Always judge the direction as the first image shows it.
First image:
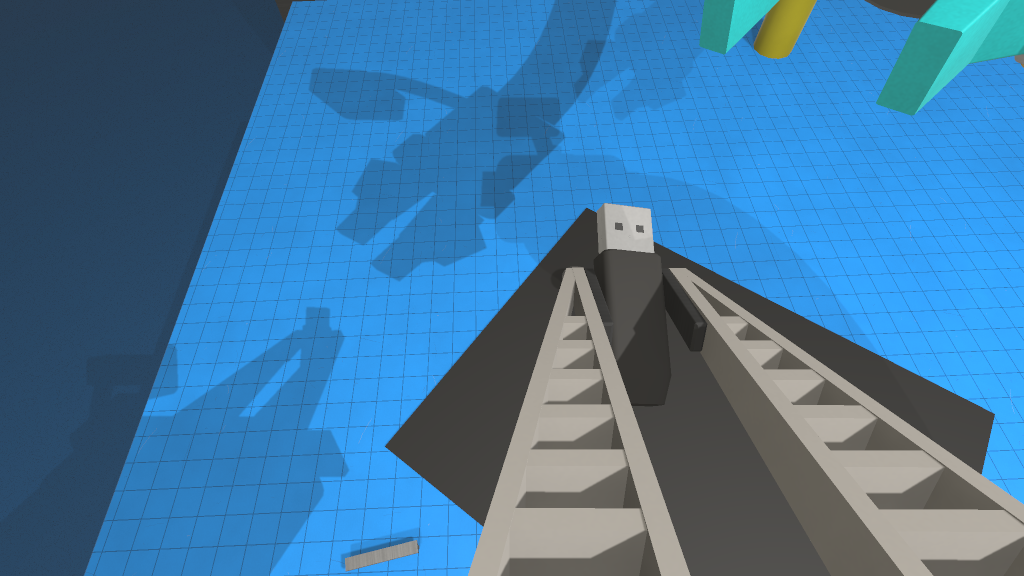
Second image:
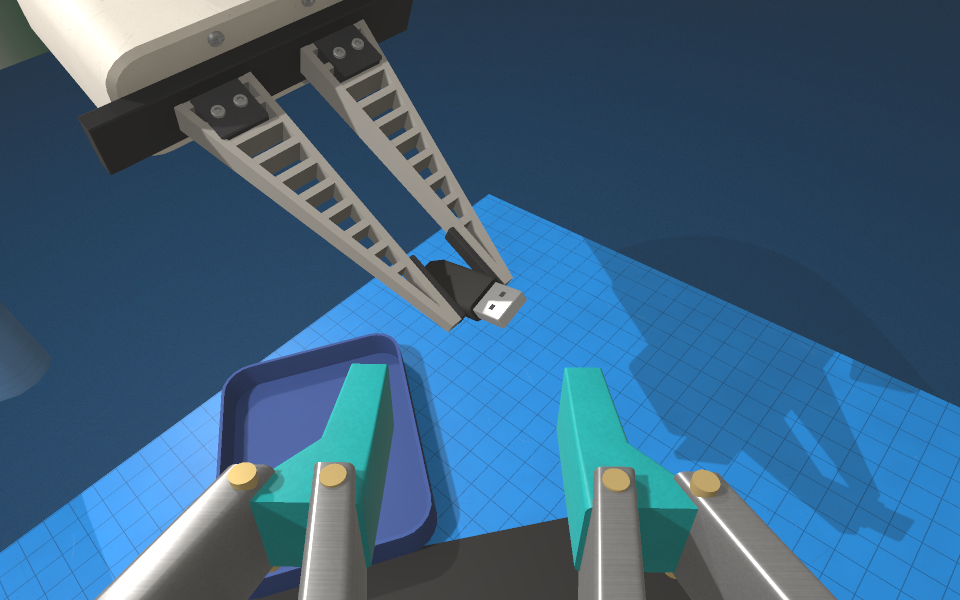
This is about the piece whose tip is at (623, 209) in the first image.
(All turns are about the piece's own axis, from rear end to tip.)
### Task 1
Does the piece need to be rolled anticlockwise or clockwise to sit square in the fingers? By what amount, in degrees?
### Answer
Anticlockwise, 14 degrees
